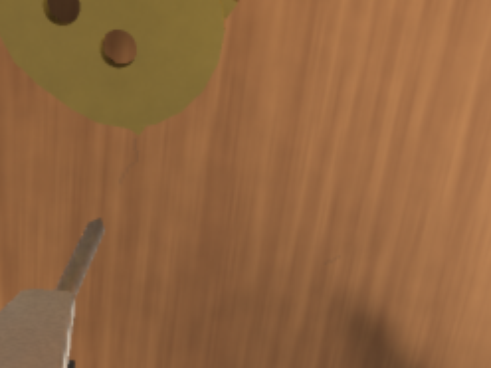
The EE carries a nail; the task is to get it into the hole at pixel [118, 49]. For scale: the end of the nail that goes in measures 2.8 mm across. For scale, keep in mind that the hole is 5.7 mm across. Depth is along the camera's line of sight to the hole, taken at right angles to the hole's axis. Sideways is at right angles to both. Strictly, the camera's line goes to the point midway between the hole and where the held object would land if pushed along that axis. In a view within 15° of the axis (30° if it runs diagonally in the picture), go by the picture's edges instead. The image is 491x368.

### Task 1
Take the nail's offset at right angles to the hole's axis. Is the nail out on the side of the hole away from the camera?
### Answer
Yes

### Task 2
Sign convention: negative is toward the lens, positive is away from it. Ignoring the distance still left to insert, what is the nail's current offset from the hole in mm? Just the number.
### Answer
22
